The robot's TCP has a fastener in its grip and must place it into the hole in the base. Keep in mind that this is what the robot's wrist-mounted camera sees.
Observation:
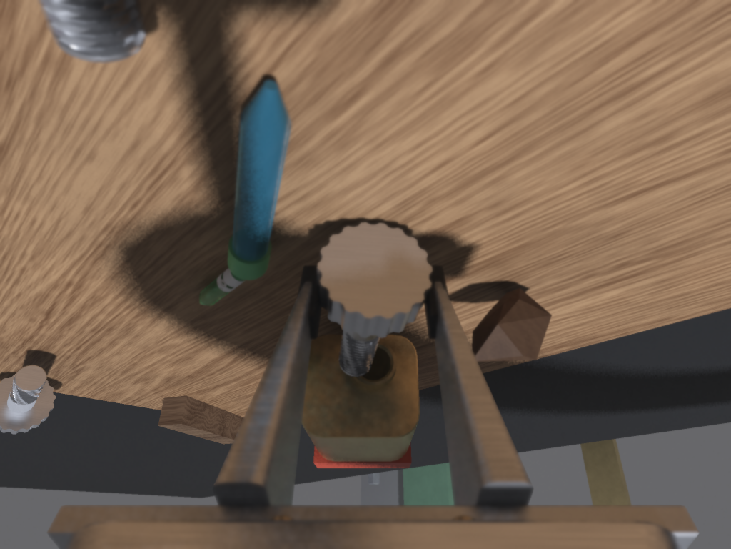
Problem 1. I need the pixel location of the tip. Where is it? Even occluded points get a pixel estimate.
(355, 361)
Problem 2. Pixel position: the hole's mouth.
(373, 362)
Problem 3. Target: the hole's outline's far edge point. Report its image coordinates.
(372, 345)
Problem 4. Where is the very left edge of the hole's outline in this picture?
(355, 363)
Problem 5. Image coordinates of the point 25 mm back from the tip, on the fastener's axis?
(360, 338)
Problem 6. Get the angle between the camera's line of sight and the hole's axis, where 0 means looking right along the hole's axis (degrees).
19 deg
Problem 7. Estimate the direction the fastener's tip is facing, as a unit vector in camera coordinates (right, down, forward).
[-0.12, 0.54, 0.83]
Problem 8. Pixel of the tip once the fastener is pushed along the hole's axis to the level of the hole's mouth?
(355, 362)
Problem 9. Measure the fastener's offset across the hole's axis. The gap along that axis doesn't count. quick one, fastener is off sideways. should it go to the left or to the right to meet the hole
to the right
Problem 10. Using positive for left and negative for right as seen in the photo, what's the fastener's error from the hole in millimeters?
+9 mm
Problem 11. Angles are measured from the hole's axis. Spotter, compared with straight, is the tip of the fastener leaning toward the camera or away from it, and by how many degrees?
Toward the camera, 3°
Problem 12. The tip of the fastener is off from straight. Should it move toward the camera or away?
away
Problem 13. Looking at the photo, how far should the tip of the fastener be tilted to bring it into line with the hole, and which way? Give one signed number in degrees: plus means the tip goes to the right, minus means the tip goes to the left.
7°
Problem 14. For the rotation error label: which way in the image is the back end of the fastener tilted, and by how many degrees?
Right, 7°
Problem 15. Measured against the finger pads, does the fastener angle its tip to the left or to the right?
Left
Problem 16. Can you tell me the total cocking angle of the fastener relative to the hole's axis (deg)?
8 deg
